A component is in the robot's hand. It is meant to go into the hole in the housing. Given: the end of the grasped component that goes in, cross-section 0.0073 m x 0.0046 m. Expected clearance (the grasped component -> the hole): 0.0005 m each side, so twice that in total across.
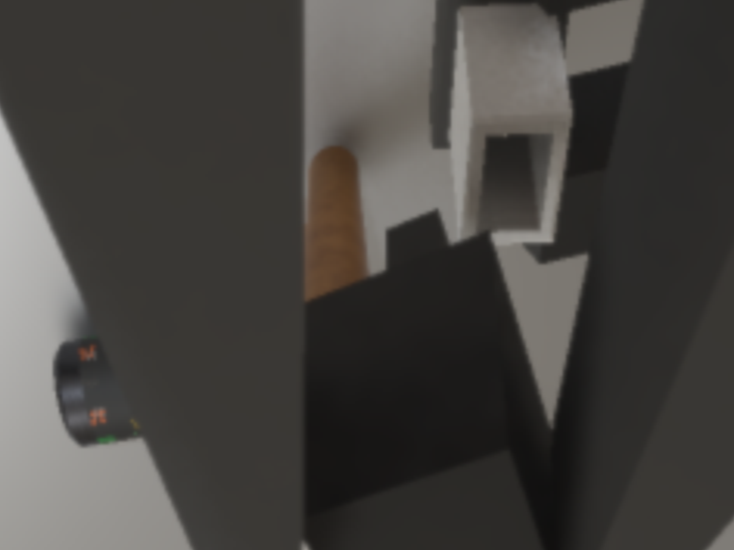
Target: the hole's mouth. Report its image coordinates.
(514, 184)

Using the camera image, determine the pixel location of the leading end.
(425, 255)

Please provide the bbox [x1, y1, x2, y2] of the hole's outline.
[476, 132, 554, 232]

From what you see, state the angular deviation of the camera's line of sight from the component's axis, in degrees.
33 degrees

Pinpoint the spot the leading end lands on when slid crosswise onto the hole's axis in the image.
(517, 208)

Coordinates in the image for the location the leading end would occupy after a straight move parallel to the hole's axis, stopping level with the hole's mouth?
(423, 230)

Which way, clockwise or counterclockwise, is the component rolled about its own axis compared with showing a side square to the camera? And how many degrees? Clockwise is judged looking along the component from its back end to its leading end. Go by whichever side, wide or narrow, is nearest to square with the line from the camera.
Counterclockwise, 15 degrees

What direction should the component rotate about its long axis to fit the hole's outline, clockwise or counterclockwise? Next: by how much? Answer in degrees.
Clockwise, 22 degrees

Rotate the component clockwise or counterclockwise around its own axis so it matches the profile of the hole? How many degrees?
Clockwise, 22 degrees

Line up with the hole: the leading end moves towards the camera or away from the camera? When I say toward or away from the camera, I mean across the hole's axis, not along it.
Towards

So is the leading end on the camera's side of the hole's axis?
No

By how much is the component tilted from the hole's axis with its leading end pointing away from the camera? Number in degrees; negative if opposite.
1

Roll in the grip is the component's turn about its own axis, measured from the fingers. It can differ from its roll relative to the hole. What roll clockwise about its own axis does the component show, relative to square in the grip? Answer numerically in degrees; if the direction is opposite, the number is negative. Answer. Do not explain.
-22
